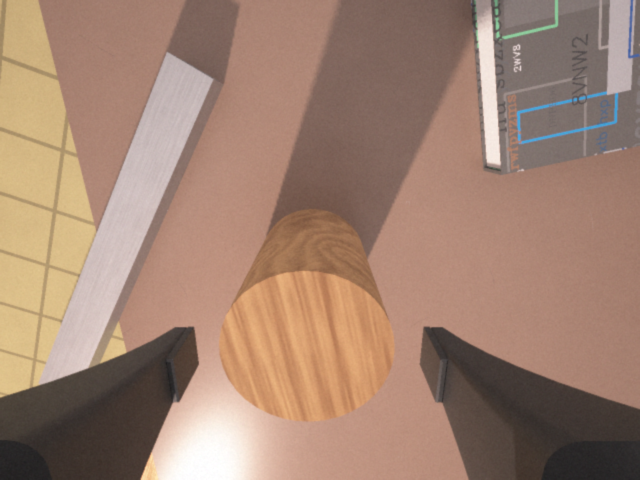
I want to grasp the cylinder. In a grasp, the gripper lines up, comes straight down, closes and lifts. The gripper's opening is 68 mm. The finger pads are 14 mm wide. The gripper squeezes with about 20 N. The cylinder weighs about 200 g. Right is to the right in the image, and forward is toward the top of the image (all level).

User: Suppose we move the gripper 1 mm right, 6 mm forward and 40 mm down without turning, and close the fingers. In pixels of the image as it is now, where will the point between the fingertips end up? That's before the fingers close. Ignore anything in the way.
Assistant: (314, 274)

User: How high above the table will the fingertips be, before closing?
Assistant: 80 mm

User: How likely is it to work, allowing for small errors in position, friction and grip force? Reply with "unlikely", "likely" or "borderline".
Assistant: borderline

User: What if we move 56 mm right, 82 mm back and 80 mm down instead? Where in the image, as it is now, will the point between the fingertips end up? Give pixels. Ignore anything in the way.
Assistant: (408, 385)

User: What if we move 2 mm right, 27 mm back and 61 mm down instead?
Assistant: (317, 318)

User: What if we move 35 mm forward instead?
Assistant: (307, 234)

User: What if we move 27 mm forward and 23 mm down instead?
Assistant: (310, 238)
